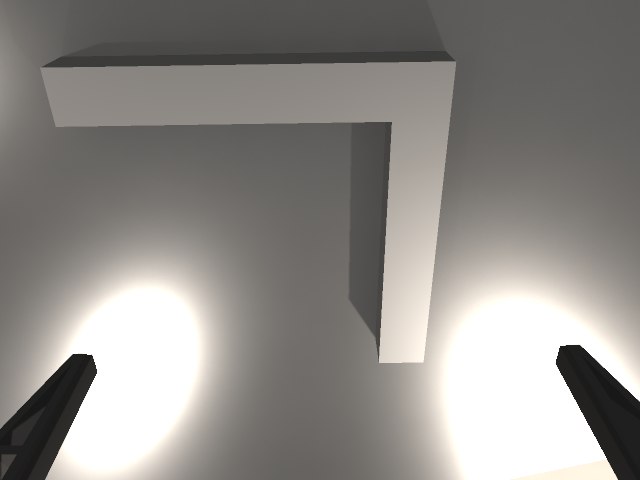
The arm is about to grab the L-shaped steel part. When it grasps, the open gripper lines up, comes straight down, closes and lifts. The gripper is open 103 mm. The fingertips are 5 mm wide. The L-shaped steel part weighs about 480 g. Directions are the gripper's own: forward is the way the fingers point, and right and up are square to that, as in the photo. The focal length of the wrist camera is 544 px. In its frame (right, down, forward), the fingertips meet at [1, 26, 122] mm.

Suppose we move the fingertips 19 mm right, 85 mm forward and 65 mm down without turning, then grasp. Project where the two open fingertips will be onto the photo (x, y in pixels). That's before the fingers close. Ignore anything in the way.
[247, 336] and [494, 332]

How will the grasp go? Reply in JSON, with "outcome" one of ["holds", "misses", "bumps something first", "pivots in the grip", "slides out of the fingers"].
{"outcome": "pivots in the grip"}

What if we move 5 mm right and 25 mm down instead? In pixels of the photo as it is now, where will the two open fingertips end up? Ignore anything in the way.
[140, 438] and [558, 430]

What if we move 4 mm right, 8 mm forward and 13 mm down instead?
[134, 380] and [549, 373]
